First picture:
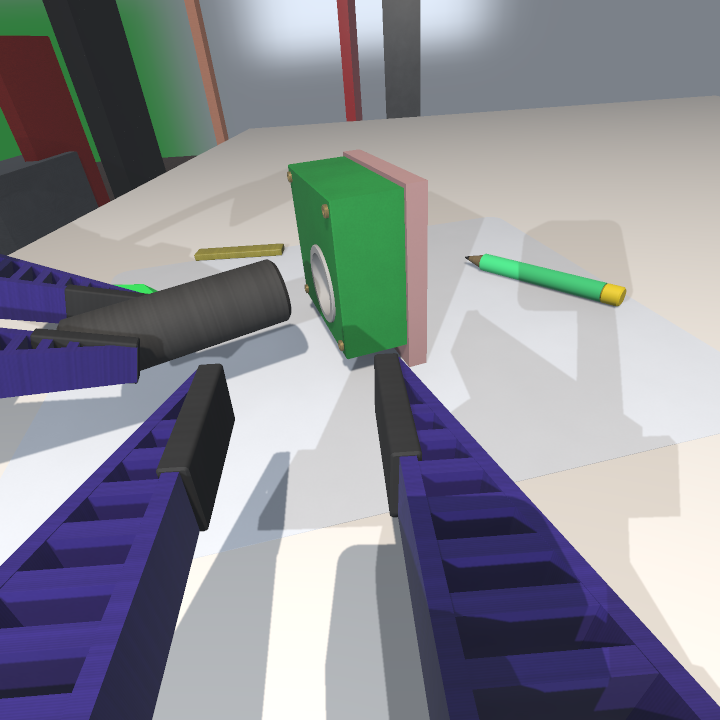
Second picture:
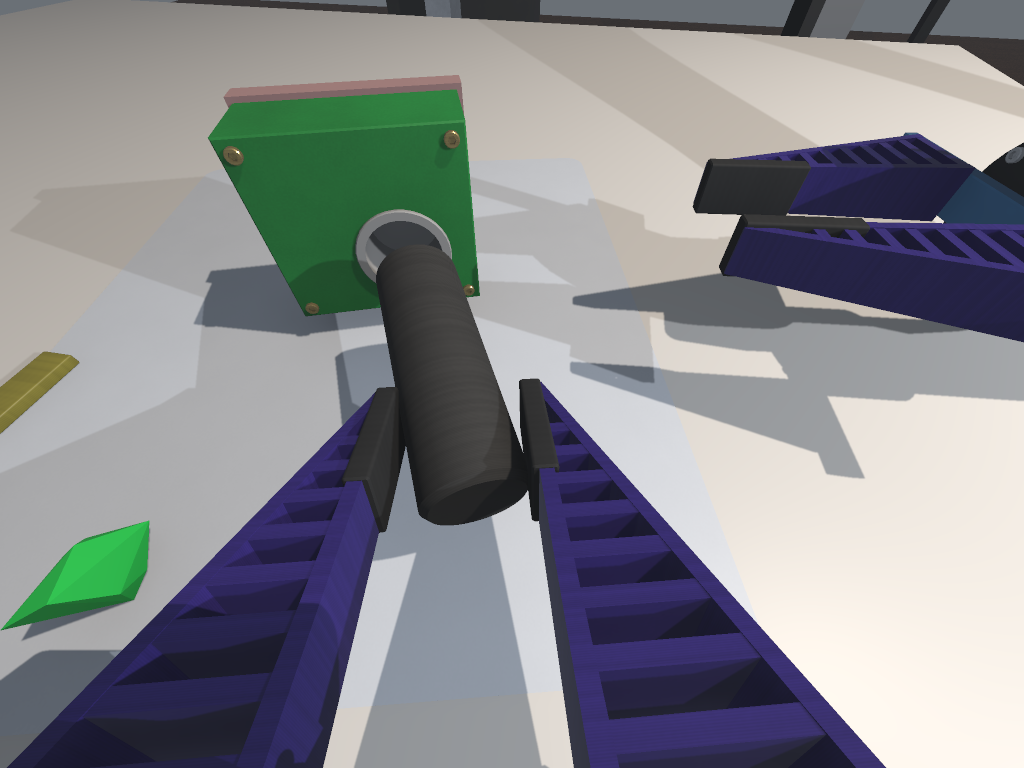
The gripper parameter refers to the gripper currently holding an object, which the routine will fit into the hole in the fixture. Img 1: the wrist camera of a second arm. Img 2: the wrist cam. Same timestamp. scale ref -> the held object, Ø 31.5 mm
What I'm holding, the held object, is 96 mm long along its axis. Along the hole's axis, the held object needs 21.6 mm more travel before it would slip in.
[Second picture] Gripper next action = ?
Swing the object's tail end 8° left, pivoting on its tip. Move the object 4.4 mm left and 5.4 mm away from the camera. Then slide it straight in.

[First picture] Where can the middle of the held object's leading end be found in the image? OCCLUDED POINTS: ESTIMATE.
(280, 289)

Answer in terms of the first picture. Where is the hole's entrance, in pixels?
(320, 284)

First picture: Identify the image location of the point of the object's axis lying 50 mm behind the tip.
(179, 321)

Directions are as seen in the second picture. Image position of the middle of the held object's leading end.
(416, 276)

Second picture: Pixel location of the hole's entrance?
(405, 256)

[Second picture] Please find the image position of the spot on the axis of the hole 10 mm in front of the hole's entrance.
(405, 269)

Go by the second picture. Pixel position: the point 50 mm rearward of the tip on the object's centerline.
(442, 371)

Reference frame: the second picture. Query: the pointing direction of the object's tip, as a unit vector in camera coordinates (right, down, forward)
[-0.30, -0.78, 0.55]

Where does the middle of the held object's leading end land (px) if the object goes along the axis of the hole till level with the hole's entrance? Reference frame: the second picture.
(415, 245)

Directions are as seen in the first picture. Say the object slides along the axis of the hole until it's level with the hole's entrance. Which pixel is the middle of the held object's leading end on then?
(322, 280)

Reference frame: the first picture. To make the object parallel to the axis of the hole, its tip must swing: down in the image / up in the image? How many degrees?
Down, 6°

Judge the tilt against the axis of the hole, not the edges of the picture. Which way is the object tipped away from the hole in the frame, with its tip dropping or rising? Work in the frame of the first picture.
rising
